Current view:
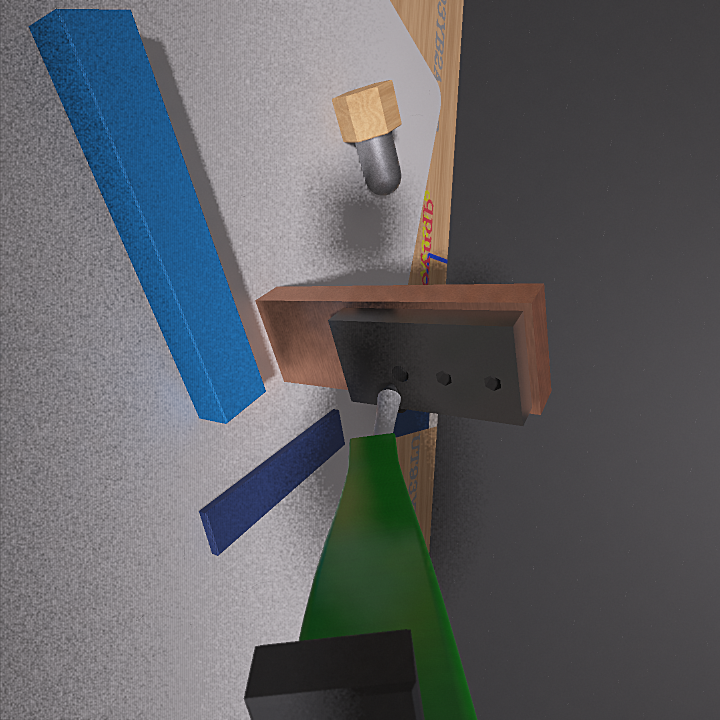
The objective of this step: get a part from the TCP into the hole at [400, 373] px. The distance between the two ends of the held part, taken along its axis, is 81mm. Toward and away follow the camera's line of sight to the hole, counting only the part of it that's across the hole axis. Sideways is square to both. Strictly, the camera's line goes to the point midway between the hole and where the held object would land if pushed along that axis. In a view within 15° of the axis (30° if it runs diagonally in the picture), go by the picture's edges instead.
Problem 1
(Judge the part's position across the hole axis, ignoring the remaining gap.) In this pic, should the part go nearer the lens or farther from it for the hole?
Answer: Nearer
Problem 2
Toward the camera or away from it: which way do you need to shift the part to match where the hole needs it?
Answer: Toward
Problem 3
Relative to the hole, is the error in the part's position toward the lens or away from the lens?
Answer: Away from the lens
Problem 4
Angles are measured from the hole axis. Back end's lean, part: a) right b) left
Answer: a
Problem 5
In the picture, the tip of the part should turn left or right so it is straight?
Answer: right
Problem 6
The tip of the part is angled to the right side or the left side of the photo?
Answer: It is angled to the left side.
